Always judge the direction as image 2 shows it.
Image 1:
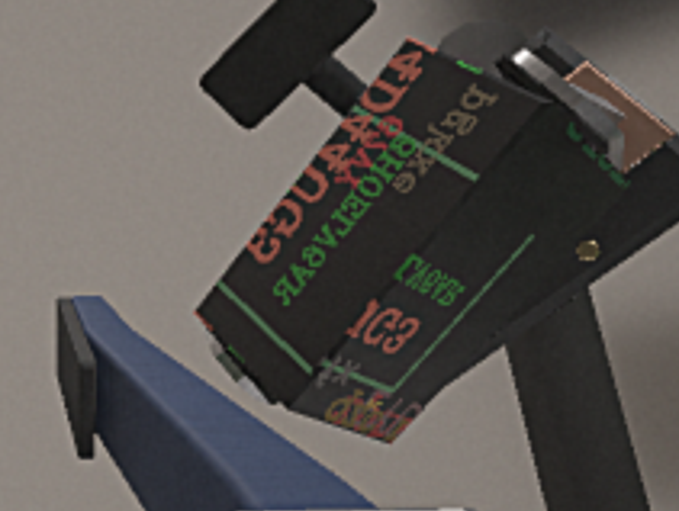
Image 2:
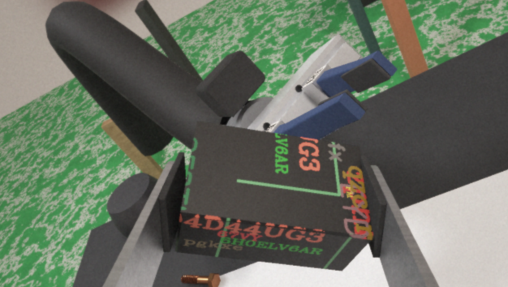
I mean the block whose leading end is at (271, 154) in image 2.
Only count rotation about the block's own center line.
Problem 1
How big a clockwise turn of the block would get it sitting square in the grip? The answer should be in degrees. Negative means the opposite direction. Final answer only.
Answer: -12
